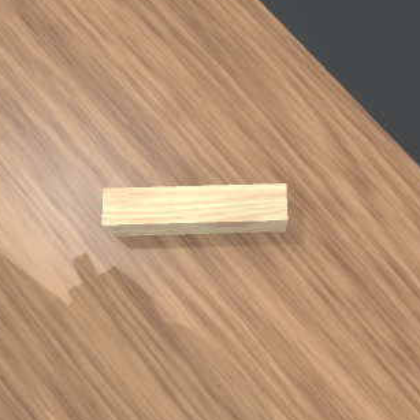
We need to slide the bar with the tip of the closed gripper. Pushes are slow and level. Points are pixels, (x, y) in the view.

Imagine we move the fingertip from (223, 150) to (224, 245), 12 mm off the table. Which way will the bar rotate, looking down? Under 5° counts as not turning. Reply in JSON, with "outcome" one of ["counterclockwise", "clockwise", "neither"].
{"outcome": "clockwise"}
